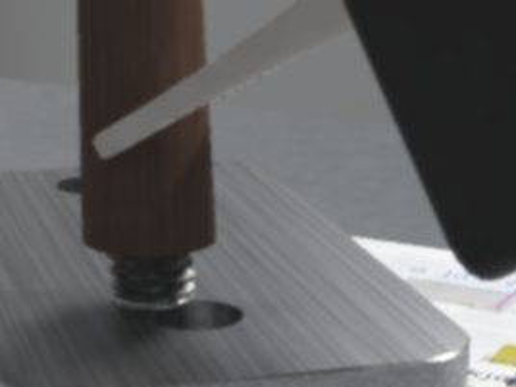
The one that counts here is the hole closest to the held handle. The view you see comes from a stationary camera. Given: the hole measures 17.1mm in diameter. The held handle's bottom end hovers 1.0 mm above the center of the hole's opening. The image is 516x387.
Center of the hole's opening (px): [196, 315]
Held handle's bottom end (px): [151, 298]
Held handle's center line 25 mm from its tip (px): [146, 160]
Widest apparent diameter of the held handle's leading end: 79 px
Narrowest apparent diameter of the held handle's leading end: 24 px
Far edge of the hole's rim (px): [195, 300]
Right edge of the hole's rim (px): [243, 314]
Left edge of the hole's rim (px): [148, 315]
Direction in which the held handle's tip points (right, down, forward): [-0.02, 0.89, 0.46]
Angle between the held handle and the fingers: 59.5°
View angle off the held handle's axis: 72.6°
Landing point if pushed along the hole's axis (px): [152, 303]
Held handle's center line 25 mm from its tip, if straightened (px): [147, 160]

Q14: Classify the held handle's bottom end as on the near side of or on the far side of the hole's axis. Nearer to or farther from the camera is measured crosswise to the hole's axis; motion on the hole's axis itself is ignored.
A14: Far side

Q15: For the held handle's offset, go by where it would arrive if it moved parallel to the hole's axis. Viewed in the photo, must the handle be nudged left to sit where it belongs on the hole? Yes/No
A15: No

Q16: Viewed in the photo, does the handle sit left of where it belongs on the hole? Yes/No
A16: Yes

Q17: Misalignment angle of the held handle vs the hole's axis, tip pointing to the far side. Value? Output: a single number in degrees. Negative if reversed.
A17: -0.5

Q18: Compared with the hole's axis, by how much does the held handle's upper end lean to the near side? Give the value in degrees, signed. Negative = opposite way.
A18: -0.5
